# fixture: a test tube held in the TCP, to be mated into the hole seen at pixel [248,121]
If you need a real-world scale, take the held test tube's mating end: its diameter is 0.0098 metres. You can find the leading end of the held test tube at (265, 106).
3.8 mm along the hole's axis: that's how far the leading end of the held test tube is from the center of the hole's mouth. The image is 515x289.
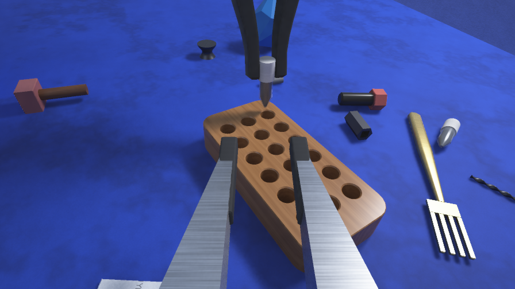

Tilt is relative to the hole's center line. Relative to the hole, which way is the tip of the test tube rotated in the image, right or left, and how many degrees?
Right, 2 degrees

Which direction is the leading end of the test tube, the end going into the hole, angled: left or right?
right

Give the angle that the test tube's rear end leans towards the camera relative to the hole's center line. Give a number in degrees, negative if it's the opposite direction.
-1

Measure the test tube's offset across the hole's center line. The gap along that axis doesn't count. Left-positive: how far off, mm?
-12.0 mm

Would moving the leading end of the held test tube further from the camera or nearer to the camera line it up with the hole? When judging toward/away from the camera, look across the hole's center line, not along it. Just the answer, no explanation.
nearer

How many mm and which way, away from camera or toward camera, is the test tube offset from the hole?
14.2 mm away from the camera.
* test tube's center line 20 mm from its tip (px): (266, 83)
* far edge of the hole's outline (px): (248, 116)
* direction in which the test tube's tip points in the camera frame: [-0.02, 0.76, 0.65]
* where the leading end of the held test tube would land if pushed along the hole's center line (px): (264, 110)
